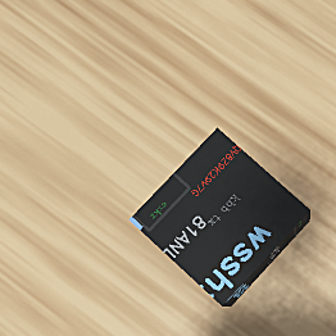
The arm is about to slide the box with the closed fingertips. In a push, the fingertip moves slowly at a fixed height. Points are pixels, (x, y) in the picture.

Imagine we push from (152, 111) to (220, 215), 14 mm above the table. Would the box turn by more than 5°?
No.
